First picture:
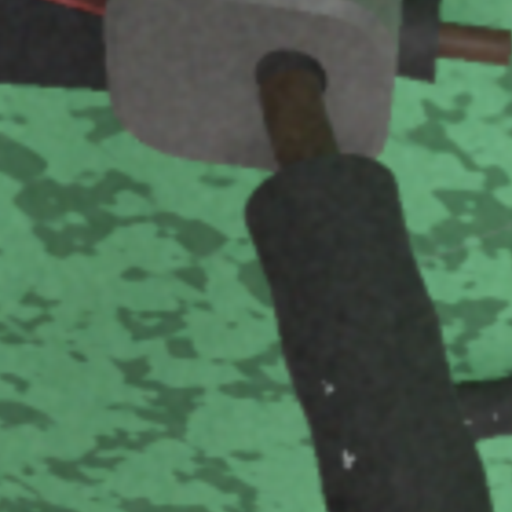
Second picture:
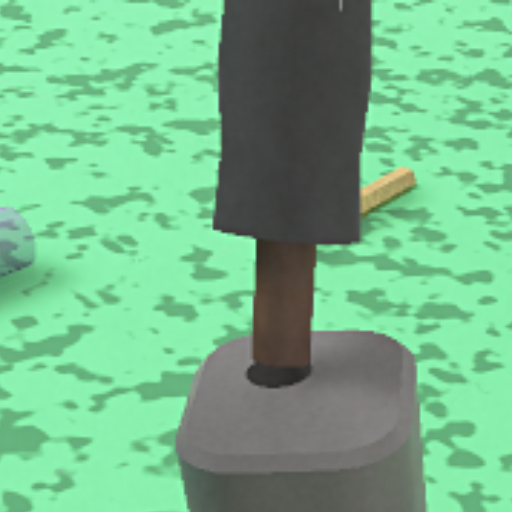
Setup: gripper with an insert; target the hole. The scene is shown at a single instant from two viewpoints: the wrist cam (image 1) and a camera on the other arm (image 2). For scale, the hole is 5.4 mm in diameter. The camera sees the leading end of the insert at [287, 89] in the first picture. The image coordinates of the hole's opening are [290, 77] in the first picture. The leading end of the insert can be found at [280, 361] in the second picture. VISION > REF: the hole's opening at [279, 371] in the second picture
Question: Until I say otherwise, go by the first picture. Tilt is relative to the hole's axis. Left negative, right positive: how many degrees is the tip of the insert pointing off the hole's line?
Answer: -19°
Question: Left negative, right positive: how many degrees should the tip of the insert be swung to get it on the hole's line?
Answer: 19°
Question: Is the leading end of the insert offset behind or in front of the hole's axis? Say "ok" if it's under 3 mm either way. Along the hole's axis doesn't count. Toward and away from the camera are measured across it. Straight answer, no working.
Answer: ok
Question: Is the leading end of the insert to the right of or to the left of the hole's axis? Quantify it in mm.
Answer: 0.1 mm left
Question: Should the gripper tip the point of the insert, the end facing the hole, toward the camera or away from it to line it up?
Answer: Away from it
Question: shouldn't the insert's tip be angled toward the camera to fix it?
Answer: no
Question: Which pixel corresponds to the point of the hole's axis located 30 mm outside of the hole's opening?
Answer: [257, 403]
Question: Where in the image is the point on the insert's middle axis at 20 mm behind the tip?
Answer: [356, 322]
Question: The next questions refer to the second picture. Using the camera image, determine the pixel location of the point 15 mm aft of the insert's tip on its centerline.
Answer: [290, 164]
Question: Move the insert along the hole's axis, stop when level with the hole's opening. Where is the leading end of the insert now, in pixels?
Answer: [282, 372]
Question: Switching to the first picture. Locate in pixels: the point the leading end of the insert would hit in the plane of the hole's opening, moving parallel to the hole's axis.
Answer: [288, 79]
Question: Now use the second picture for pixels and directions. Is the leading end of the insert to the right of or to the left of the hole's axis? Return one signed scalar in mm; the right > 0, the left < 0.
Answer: 0.2
